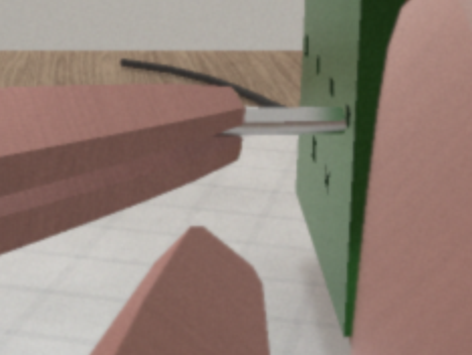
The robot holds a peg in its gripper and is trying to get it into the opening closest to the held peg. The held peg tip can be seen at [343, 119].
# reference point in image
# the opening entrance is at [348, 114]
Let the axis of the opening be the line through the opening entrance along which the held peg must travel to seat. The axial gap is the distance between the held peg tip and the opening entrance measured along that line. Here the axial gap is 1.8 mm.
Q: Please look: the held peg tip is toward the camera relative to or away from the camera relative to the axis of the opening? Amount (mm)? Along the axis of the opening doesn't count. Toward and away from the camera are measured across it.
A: Can't tell exactly from this view: somewhere between 6.0 mm toward and 8.0 mm away. A closer look or another angle would help.
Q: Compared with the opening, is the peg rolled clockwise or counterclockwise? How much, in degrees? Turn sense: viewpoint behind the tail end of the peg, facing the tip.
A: Can't tell exactly from this view: somewhere between 51.0° clockwise and 16.0° clockwise. A closer look or another angle would help.
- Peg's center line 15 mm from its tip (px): [293, 120]
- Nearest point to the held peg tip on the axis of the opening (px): [342, 114]
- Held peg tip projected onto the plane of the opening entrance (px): [349, 119]
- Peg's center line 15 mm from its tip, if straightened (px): [293, 119]
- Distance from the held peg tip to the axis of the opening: 2.8 mm
